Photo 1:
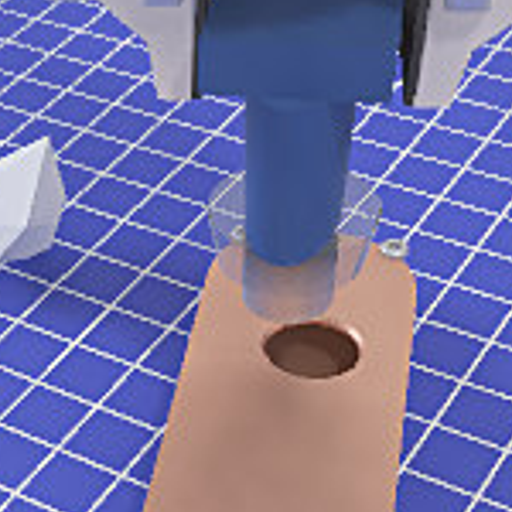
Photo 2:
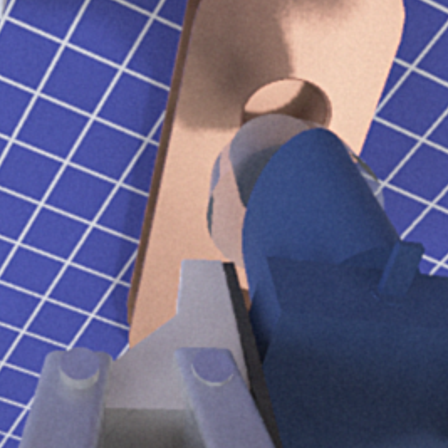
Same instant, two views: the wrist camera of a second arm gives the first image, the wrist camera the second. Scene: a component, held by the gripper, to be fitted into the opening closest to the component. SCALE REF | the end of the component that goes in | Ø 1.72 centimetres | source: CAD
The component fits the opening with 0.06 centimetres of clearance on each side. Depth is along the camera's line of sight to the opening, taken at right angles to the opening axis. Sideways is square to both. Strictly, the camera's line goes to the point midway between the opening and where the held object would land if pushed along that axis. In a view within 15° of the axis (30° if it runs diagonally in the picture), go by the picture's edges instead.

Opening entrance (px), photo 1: [312, 346]
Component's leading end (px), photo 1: [287, 297]
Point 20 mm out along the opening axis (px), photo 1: [322, 262]
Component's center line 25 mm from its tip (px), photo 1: [295, 185]
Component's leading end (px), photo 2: [270, 147]
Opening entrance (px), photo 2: [285, 117]
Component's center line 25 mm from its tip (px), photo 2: [299, 230]
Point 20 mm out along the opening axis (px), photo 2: [311, 173]
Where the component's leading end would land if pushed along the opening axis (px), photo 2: [258, 117]
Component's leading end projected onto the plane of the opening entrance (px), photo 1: [282, 344]

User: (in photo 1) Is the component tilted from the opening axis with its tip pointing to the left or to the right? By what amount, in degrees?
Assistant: Right, 1°

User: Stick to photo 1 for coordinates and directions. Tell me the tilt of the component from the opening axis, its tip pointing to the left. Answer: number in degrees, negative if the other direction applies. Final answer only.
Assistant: -1

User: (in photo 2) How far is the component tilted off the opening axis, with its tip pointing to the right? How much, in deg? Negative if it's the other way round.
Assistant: 1
